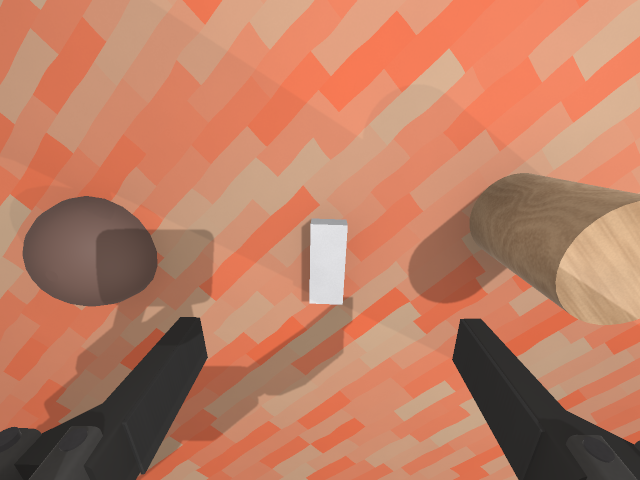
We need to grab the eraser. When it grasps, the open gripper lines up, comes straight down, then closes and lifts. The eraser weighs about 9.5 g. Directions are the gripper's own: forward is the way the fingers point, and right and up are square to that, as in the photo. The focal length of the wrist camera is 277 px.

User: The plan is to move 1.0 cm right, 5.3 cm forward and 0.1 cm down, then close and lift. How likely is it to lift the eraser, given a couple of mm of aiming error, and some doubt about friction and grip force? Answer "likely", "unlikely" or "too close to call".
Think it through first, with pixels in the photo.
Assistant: Open fingertips: (262, 274) and (432, 274)
Their height above the table: 2.1 cm
Way in: clear.
Between the pads: nothing. They close 1.0 cm short of it.
Answer: unlikely

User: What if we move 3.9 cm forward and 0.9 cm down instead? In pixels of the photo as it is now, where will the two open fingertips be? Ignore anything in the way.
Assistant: (238, 301) and (420, 301)

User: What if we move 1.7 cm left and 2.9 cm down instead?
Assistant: (175, 393) and (402, 396)

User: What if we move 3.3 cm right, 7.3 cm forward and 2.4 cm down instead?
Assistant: (307, 291) and (453, 292)
